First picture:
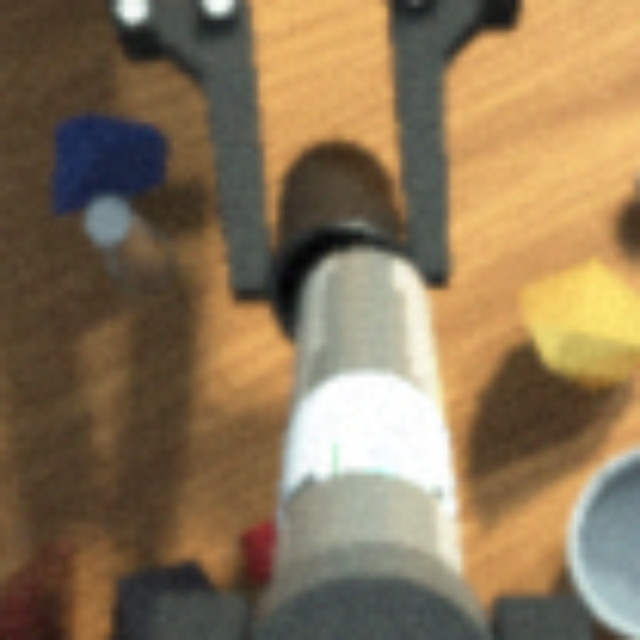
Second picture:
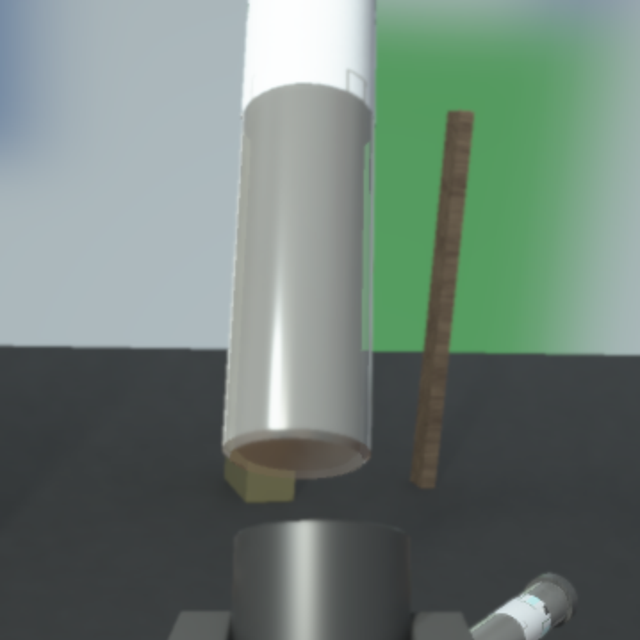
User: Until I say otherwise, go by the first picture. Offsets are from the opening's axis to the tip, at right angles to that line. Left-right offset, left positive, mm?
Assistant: -4 mm
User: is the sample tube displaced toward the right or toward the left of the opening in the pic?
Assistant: toward the right
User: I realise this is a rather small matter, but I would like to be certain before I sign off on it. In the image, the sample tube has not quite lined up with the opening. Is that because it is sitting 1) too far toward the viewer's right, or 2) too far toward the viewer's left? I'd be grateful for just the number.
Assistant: 1
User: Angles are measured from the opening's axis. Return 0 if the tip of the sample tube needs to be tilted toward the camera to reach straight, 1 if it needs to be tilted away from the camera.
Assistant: 1
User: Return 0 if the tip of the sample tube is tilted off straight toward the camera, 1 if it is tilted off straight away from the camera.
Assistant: 0
